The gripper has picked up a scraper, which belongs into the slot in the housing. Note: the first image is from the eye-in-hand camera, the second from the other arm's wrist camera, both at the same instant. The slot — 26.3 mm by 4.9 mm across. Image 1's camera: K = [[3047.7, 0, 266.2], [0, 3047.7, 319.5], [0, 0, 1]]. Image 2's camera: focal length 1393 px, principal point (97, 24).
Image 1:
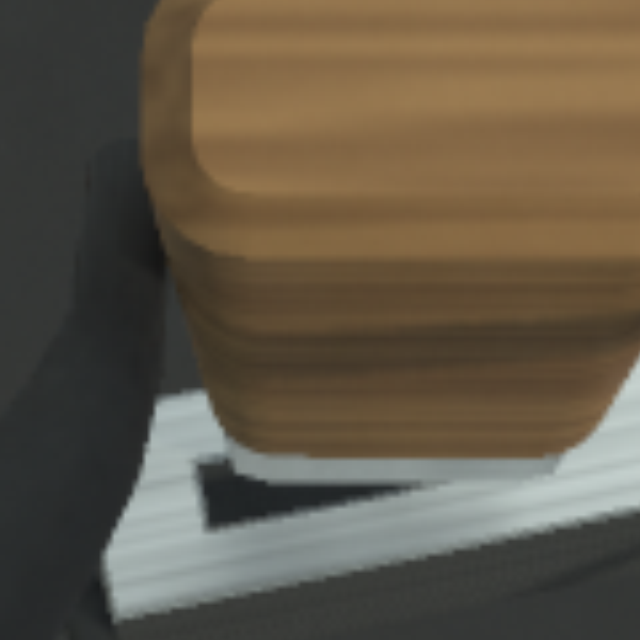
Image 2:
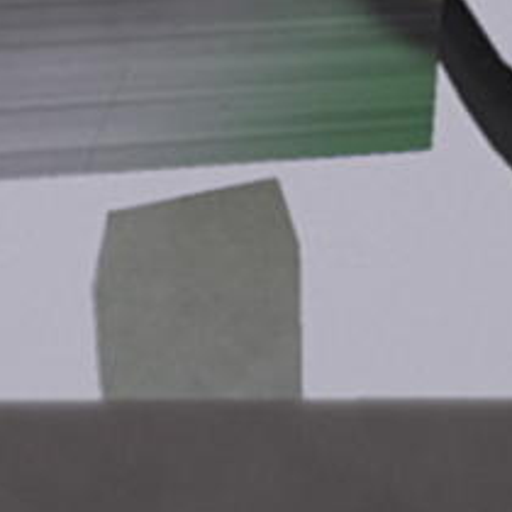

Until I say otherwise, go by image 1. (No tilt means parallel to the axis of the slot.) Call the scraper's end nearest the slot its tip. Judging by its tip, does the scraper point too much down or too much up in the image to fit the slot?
up

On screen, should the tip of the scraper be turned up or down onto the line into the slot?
down

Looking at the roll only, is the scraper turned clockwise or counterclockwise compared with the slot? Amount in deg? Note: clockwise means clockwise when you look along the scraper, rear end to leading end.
Clockwise, 12.3°

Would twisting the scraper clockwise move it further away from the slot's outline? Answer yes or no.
Yes

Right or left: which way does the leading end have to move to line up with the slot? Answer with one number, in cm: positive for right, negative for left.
-0.11

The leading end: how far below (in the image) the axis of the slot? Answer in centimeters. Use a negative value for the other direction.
0.22

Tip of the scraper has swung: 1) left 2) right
2

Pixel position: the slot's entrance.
(373, 460)

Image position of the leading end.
(392, 477)

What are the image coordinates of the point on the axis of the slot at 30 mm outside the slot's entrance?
(392, 382)

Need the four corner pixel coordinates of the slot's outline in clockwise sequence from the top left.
(196, 464), (534, 394), (549, 456), (209, 526)

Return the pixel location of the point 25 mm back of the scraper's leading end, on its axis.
(398, 431)

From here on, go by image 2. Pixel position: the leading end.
(194, 194)

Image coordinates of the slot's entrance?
(196, 135)

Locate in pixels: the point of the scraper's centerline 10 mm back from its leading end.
(198, 283)

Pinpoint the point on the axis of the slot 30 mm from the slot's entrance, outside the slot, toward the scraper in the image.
(194, 389)

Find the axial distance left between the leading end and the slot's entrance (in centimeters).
0.54 cm

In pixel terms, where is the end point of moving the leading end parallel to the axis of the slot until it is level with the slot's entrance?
(195, 145)

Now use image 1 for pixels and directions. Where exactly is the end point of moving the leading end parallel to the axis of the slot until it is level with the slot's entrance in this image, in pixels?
(388, 489)

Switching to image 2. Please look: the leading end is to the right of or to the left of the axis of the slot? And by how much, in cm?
Left, 0.02 cm
